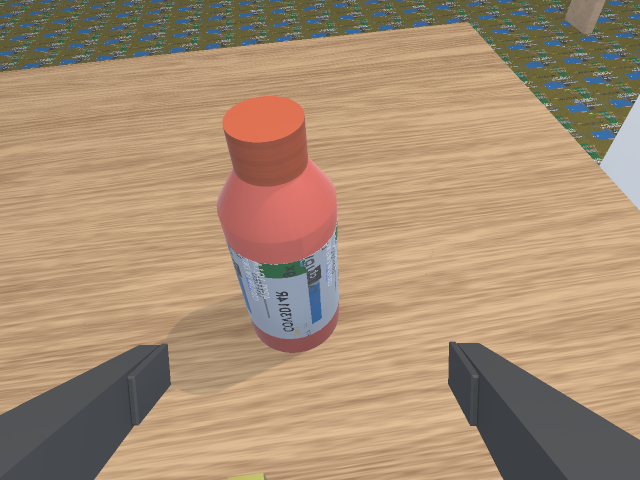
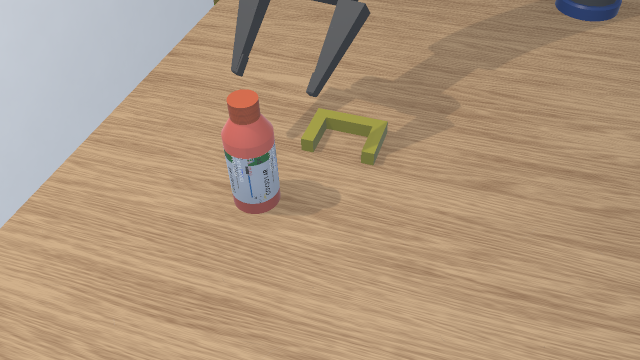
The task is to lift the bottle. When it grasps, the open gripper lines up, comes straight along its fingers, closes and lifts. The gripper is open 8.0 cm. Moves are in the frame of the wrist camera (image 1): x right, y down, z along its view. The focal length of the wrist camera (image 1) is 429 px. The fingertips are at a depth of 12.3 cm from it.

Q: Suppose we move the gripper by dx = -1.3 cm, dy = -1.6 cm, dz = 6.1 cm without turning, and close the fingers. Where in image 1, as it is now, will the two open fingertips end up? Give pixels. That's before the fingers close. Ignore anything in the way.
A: [189, 286] and [375, 284]

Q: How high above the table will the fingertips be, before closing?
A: 5.5 cm

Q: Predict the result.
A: It slips out as the fingers close.
